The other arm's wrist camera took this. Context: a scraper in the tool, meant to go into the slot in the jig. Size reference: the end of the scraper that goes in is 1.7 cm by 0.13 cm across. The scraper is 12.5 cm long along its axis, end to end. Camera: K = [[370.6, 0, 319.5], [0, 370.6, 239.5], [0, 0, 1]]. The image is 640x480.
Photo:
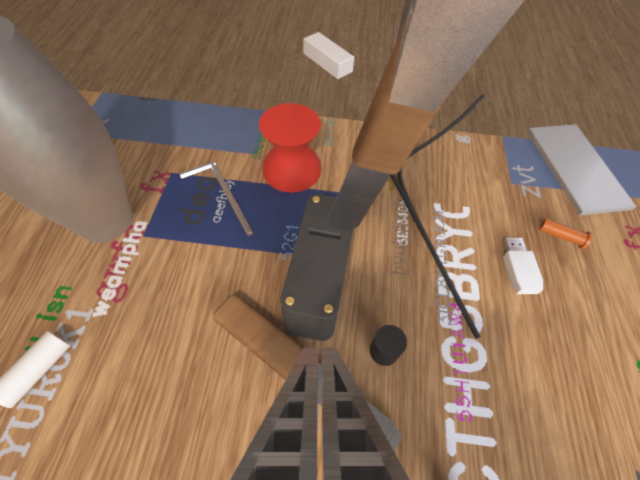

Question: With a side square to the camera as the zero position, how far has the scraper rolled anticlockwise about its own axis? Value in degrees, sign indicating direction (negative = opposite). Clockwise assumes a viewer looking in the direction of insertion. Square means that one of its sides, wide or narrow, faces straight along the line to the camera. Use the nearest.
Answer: 17

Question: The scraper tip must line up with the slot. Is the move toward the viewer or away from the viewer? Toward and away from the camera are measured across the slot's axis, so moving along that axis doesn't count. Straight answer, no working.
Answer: Away

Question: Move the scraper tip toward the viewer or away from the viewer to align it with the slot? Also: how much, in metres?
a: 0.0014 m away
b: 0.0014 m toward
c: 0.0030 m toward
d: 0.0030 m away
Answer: d

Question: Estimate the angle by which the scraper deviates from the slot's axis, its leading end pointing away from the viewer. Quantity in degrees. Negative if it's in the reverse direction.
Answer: 7

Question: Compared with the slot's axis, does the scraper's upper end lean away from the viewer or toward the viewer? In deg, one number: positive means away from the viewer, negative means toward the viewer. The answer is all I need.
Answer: -7
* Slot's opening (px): (324, 233)
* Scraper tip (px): (340, 228)
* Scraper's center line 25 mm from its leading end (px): (351, 207)
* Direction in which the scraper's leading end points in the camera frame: [-0.17, 0.39, 0.90]
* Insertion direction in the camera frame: [-0.03, 0.53, 0.85]
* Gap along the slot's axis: 0.0120 m
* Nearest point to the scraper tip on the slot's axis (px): (325, 222)
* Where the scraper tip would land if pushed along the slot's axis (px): (338, 239)
